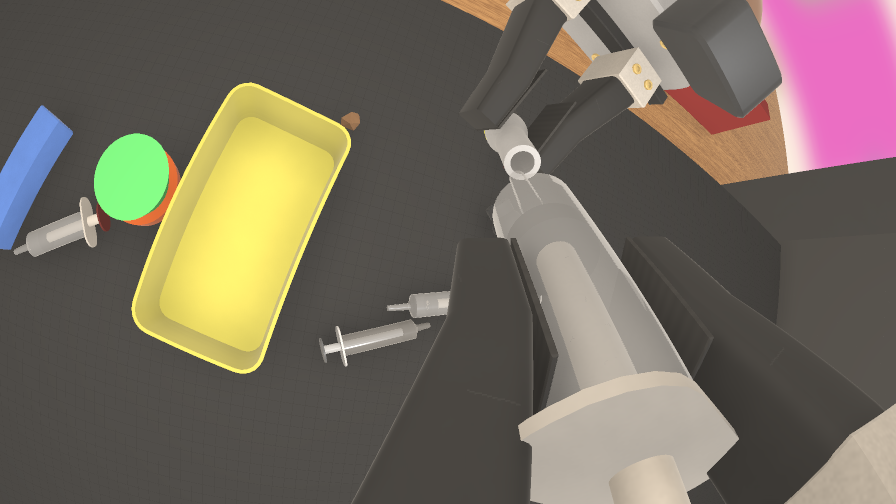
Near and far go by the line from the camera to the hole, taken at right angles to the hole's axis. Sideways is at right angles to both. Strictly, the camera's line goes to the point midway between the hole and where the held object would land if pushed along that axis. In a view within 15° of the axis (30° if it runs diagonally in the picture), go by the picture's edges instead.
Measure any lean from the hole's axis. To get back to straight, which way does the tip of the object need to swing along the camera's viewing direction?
Toward the camera

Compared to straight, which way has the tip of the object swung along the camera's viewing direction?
Away from the camera

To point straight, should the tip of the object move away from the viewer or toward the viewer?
toward

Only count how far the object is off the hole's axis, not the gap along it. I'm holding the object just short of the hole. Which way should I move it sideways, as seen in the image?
Right.

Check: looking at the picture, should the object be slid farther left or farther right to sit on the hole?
Farther right

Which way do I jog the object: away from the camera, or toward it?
toward

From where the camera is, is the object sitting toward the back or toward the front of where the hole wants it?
back

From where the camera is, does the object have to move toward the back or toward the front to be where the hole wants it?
front
